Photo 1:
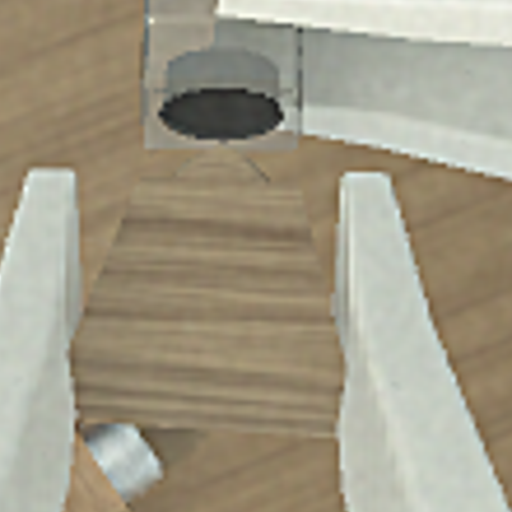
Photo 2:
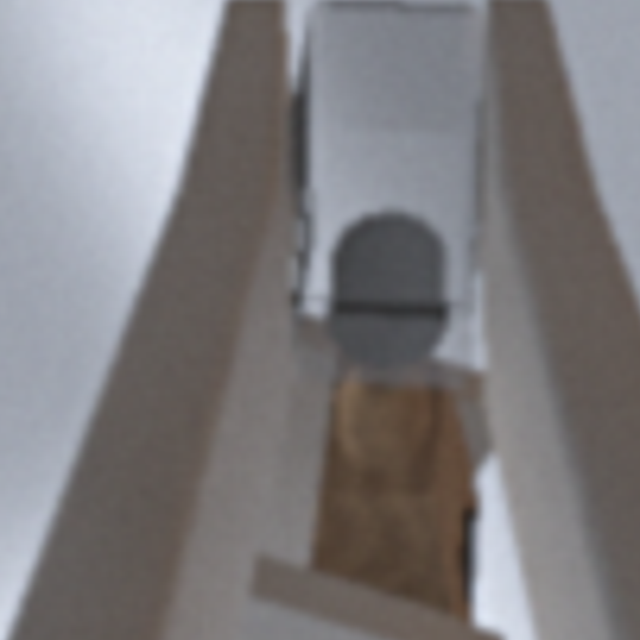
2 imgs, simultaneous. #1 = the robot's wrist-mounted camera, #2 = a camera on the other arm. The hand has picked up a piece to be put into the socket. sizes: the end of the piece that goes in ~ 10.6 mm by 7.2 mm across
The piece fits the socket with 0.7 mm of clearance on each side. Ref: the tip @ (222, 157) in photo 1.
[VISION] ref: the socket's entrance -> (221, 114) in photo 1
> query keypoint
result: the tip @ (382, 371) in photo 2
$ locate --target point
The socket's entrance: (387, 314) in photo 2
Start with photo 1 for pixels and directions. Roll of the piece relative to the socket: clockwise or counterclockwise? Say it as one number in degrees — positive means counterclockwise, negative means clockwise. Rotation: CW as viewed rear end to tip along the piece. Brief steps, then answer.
Across its tip, its midline runs from (195, 156) to (249, 159)
Matched to the socket, that would run from (195, 156) to (249, 159)
So it's rolled about 0°
Answer: 0
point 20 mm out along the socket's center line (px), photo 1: (220, 282)
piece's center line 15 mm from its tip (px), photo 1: (213, 287)
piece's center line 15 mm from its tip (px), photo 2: (386, 506)
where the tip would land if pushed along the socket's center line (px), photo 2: (383, 314)
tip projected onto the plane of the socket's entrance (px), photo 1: (222, 113)
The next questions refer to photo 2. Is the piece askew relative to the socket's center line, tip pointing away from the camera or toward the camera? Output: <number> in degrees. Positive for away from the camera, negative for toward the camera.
-3
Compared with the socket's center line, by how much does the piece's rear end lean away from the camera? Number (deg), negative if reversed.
3
